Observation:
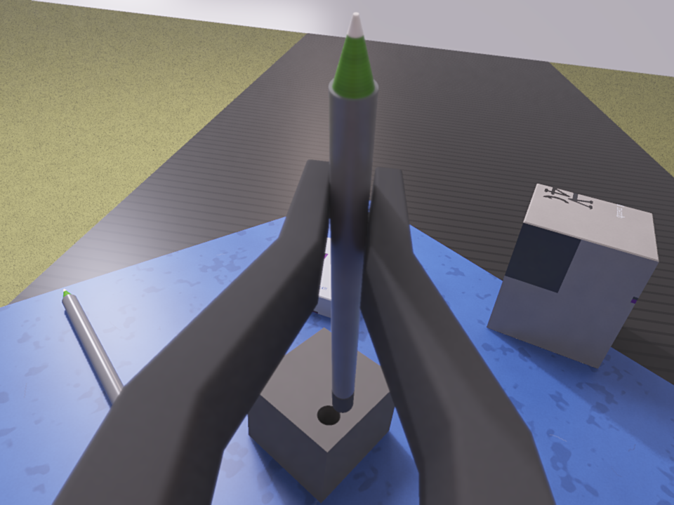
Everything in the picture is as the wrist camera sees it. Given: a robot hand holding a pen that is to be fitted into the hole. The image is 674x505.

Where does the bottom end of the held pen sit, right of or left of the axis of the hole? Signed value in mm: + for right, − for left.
4.5
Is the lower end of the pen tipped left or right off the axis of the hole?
right
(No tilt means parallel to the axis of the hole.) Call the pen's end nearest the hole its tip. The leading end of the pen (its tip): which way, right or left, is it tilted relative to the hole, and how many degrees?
Right, 3°
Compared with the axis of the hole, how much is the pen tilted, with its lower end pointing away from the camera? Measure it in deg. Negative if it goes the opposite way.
17
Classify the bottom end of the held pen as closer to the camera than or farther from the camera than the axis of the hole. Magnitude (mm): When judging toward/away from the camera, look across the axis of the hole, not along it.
3.4 mm closer
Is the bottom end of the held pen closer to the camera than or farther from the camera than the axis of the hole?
closer
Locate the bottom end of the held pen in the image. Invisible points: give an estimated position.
x=342, y=403
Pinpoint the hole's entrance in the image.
x=328, y=415
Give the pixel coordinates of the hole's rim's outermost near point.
x=327, y=425
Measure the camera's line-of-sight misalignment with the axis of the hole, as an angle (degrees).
37
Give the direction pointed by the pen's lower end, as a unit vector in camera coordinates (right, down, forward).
[-0.01, 0.64, 0.77]
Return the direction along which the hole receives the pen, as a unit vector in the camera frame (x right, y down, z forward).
[-0.09, 0.82, 0.56]
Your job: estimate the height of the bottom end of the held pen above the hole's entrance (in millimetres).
12.2
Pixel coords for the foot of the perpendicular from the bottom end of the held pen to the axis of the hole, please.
x=331, y=394
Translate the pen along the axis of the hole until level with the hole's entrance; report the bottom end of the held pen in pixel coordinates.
x=339, y=424
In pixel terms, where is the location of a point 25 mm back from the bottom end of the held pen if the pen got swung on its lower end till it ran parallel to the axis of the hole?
x=349, y=354
